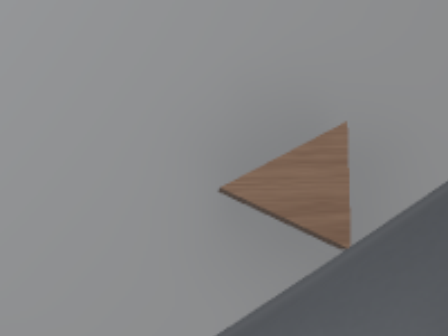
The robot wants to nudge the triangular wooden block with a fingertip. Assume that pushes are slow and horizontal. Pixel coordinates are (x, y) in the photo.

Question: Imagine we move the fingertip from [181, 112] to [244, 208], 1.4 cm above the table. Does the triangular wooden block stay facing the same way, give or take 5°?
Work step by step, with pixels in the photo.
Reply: In the photo, it goes mostly down.
The center of mass is at [302, 188].
The push's line passes left of the center of mass.
Pushing down, left of the center of mass, turns it counterclockwise.
Answer: No.
